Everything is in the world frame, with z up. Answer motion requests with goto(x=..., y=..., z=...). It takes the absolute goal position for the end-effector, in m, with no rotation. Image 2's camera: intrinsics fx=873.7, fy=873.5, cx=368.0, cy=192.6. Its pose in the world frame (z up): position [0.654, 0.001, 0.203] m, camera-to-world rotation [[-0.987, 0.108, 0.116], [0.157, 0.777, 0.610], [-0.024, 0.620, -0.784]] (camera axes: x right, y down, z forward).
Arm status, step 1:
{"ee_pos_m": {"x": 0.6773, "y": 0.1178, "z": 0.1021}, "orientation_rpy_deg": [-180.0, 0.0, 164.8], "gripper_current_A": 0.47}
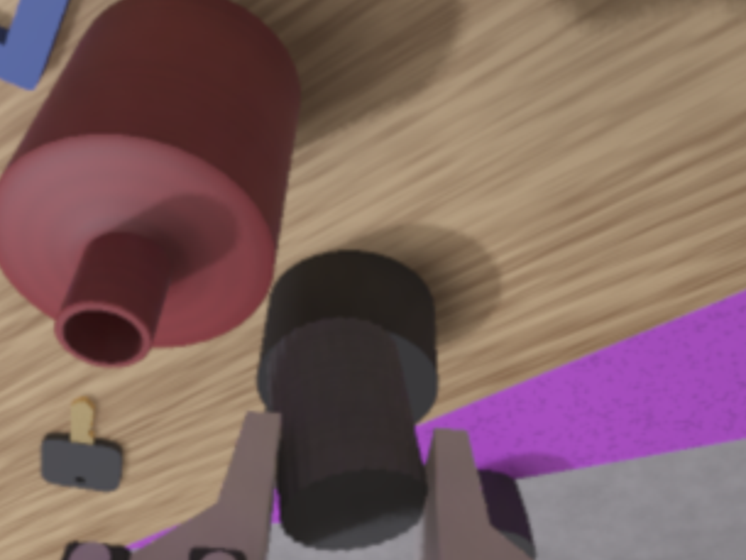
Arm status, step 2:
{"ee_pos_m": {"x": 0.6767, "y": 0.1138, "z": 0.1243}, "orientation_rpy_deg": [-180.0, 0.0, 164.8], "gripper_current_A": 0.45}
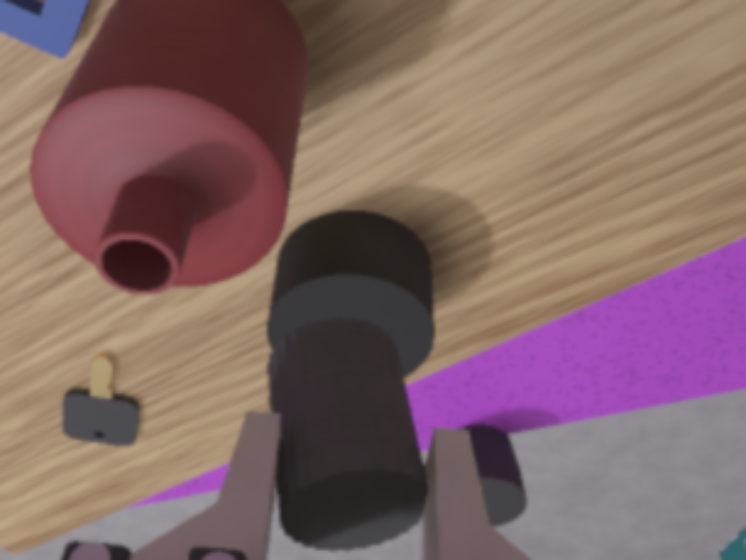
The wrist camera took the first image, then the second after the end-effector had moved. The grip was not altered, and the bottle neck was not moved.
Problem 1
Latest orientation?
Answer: [-180.0, 0.0, 164.8]
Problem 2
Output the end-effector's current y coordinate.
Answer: 0.1138
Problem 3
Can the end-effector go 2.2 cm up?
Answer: goto(x=0.6767, y=0.1138, z=0.1463)
